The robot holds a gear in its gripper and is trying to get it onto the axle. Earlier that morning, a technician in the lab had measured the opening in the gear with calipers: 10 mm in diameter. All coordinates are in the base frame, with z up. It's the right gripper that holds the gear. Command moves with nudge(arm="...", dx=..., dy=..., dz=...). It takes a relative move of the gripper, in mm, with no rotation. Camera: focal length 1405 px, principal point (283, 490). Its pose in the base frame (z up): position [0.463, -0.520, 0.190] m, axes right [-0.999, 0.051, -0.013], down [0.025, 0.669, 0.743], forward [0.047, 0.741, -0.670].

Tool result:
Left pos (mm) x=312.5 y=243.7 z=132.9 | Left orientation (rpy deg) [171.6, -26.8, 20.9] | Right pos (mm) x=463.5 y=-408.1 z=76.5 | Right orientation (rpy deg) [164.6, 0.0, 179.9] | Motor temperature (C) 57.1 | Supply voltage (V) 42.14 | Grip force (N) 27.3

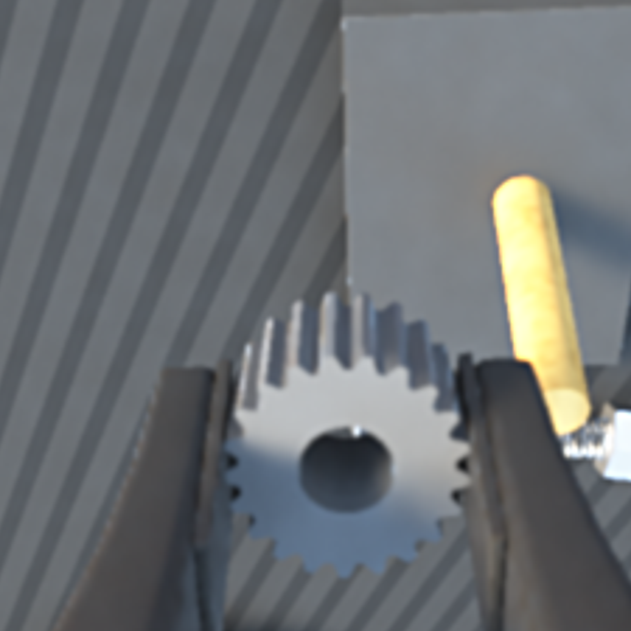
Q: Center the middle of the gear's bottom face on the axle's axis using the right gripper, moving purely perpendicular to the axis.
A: nudge(arm="right", dx=-28.7, dy=24.6, dz=0.0)
